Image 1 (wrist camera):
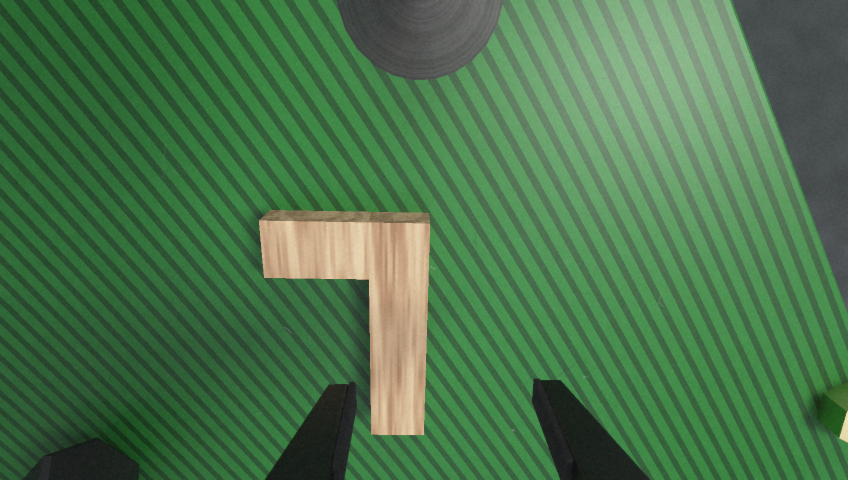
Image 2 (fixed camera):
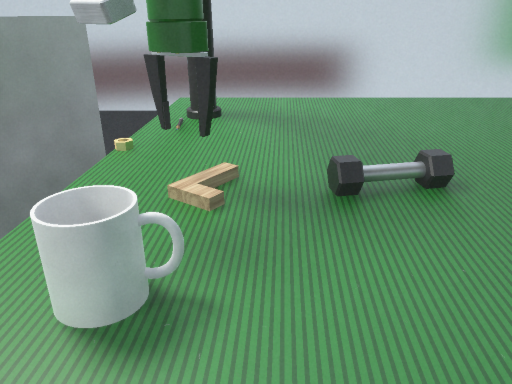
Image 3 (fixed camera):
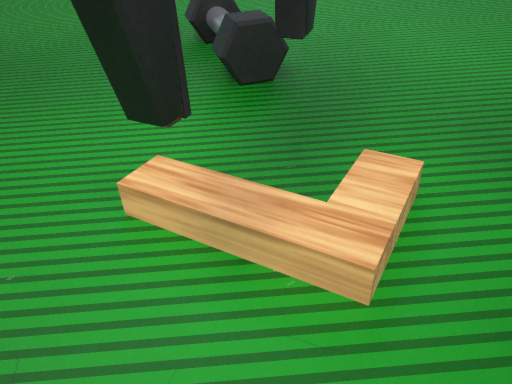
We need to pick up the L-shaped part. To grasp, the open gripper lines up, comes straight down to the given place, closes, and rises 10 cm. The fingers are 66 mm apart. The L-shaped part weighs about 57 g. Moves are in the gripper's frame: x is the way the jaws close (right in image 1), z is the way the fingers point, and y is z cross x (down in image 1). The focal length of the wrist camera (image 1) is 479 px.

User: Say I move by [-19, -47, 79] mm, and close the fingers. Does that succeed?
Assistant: No
